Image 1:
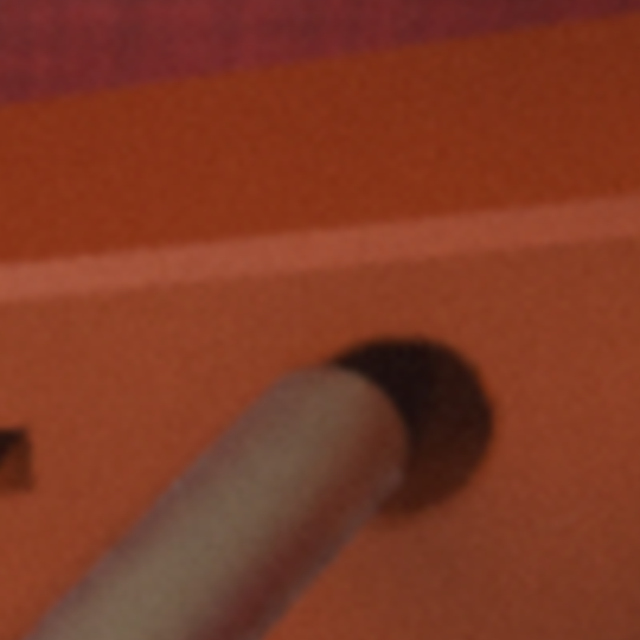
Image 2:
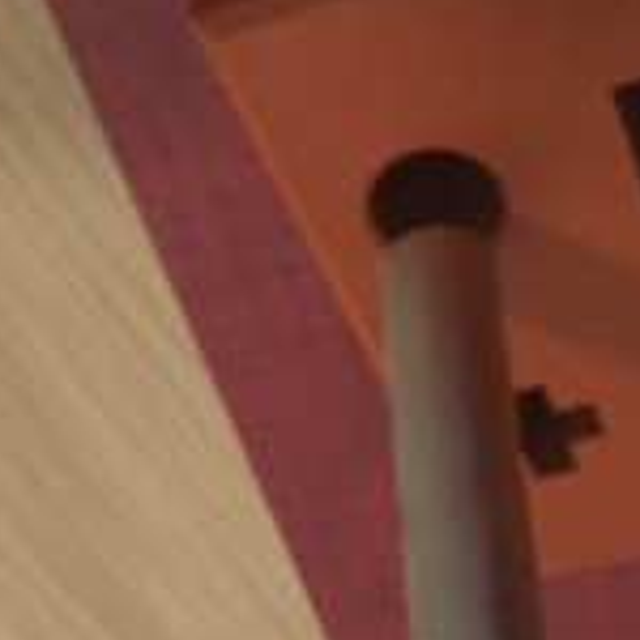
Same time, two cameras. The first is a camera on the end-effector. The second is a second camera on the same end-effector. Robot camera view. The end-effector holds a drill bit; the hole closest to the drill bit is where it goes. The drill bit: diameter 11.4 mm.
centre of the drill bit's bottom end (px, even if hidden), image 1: [331, 438]
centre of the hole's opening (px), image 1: [391, 435]
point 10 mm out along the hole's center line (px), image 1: [362, 497]
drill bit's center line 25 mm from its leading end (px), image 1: [169, 612]
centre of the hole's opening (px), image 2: [437, 209]
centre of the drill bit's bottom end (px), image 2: [437, 257]
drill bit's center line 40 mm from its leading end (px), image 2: [476, 617]
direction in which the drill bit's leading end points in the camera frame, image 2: [-0.11, -0.86, 0.50]
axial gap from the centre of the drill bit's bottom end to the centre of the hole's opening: 3 mm
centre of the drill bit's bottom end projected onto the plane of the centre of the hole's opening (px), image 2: [437, 239]
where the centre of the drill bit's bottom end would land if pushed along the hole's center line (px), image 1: [339, 421]
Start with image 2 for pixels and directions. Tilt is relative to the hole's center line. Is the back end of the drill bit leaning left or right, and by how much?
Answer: Right, 6°
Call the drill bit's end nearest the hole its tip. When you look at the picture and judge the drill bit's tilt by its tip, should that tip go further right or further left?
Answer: The tip should go further right.
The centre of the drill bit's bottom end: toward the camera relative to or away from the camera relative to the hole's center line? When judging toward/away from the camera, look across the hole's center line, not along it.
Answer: away
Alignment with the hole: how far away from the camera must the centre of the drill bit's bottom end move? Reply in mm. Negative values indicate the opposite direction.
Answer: -4
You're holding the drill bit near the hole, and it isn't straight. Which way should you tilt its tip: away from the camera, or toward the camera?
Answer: away
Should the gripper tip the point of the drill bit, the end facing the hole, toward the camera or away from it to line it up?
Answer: Away from it
